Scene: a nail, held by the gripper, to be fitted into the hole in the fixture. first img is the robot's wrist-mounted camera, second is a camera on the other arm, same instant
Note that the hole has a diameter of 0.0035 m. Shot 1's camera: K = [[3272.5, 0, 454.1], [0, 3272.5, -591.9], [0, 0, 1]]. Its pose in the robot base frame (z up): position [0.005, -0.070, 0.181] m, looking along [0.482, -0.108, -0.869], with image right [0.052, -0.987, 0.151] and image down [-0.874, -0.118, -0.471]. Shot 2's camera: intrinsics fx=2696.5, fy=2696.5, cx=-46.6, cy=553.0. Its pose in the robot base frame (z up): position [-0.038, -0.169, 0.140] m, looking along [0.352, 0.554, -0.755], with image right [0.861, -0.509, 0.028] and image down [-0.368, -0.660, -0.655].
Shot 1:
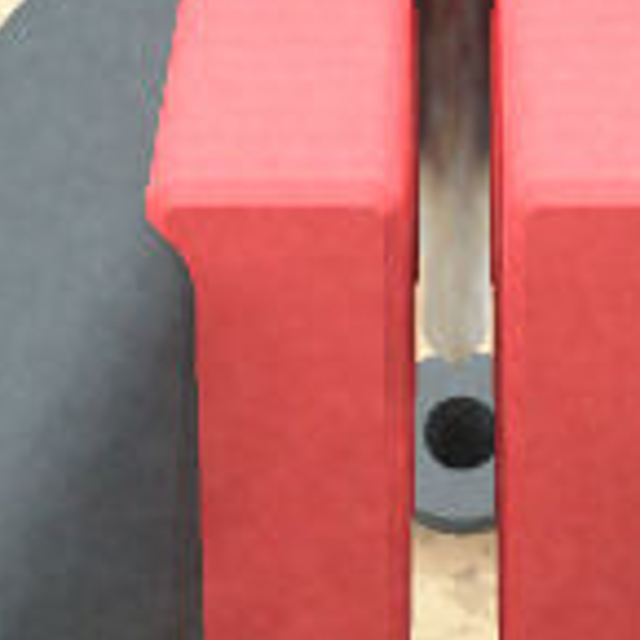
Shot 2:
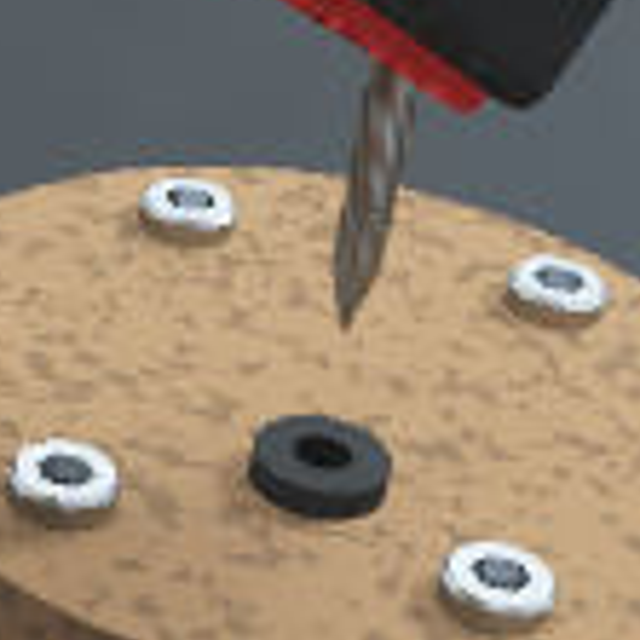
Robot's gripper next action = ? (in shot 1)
It's lined up and straight, so push it straight in.
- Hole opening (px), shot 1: [461, 433]
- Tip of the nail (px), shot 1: [454, 365]
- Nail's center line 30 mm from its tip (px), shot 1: [454, 41]
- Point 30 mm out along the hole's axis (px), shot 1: [462, 133]
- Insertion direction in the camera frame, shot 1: [0.00, 0.63, 0.78]
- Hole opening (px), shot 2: [322, 453]
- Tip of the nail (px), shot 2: [343, 330]
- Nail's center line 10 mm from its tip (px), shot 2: [376, 168]
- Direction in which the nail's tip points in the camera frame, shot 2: [-0.09, 0.80, 0.59]
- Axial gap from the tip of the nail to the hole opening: 8.0 mm
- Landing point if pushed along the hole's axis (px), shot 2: [317, 450]
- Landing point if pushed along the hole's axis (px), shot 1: [454, 435]
